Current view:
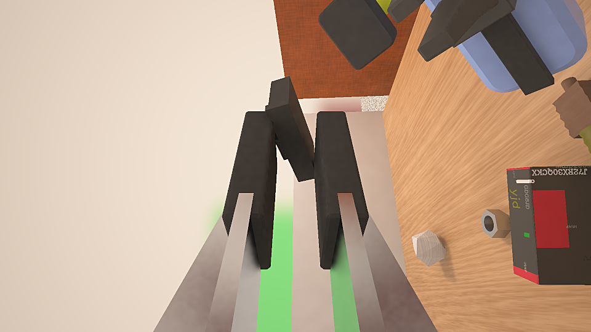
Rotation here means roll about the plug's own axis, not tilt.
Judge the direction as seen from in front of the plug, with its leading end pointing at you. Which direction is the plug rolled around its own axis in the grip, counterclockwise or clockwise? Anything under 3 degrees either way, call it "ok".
clockwise
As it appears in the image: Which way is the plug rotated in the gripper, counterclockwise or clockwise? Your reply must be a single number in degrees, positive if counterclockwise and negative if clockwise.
18
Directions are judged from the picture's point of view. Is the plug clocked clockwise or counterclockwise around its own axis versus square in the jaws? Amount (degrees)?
counterclockwise, 18 degrees
